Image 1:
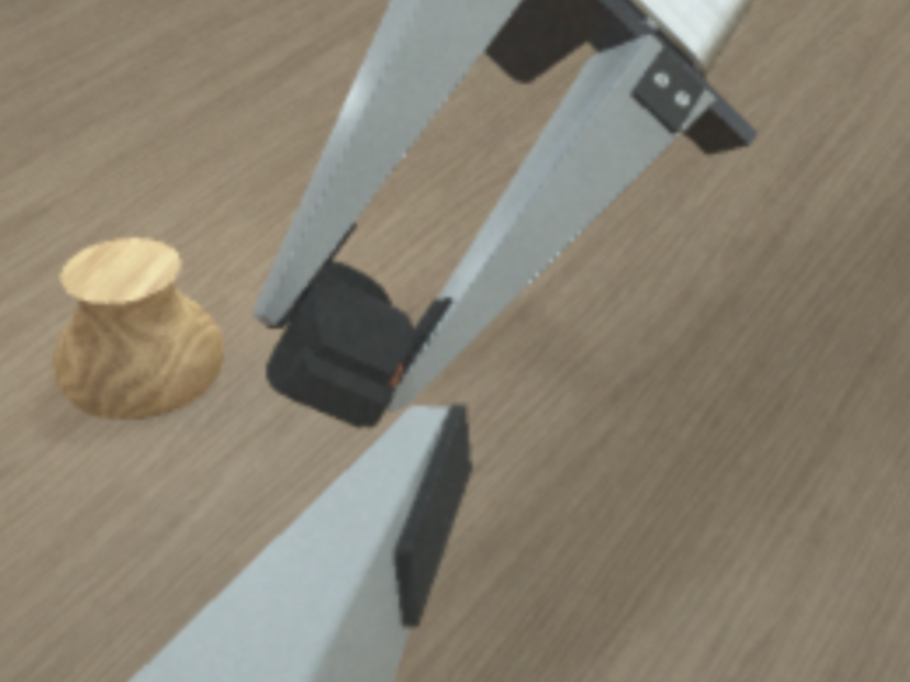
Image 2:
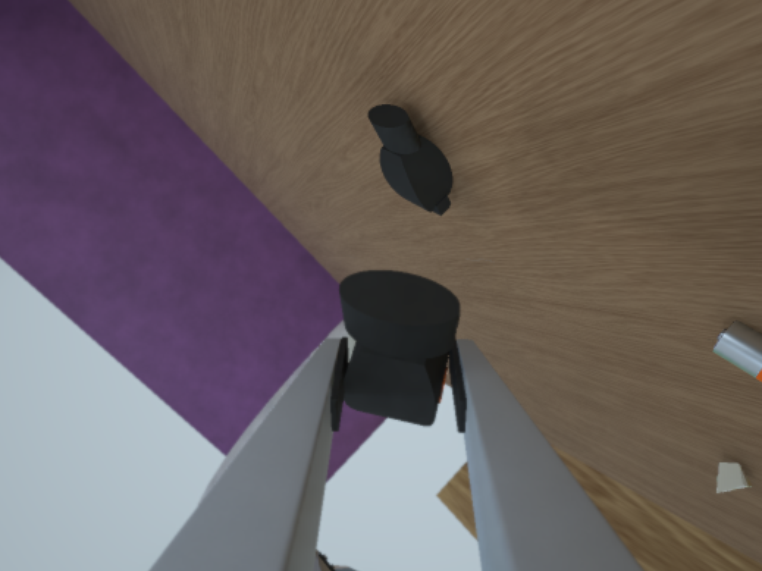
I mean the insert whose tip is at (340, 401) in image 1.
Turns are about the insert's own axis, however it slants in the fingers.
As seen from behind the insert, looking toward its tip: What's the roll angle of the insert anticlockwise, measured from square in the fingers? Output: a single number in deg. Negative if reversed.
-13.0
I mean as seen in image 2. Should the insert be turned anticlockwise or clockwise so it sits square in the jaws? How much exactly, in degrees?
anticlockwise, 13.0°
